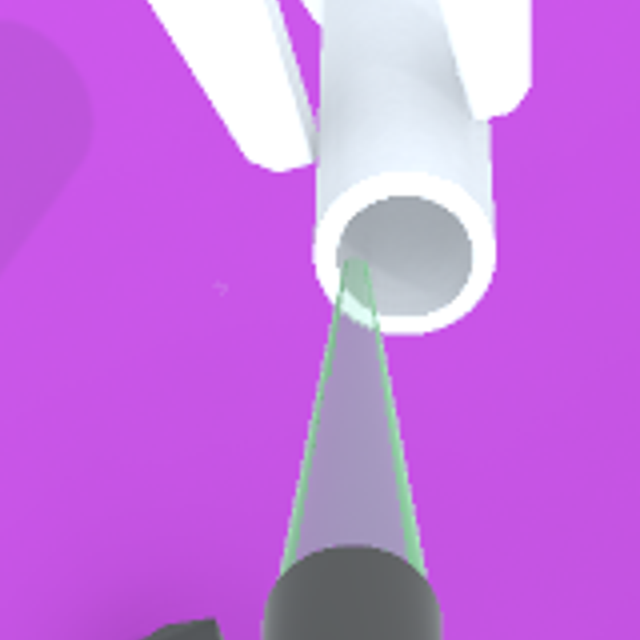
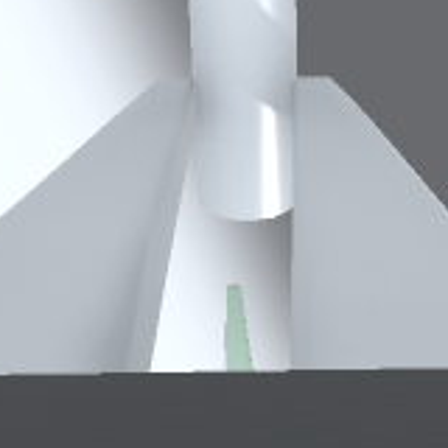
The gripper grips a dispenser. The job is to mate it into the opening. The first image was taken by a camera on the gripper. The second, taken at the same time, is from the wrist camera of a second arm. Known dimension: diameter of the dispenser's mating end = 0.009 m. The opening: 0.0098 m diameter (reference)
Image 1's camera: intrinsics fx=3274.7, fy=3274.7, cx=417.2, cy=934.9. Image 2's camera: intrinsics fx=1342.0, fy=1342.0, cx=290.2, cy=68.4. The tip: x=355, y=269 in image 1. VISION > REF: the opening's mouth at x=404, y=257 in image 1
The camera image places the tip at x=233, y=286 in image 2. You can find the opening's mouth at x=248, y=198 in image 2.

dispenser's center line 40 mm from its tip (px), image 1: x=353, y=556
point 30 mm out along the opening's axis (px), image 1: x=407, y=487
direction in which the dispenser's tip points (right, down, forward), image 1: [-0.01, -0.58, 0.81]
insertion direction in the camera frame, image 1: [-0.01, -0.65, 0.76]
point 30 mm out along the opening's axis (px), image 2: x=255, y=396
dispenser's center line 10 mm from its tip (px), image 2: x=238, y=357
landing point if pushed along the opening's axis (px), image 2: x=231, y=218
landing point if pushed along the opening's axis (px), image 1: x=356, y=200
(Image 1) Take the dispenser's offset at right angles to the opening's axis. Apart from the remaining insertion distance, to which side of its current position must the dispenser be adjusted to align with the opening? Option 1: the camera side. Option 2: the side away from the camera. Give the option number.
2
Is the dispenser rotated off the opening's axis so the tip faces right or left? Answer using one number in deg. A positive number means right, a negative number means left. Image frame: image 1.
0
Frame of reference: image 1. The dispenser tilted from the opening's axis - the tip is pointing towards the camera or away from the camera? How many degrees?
away, 5°
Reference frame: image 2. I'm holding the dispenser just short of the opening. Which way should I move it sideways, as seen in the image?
Right.
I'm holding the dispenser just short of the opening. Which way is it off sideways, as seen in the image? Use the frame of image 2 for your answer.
Left.
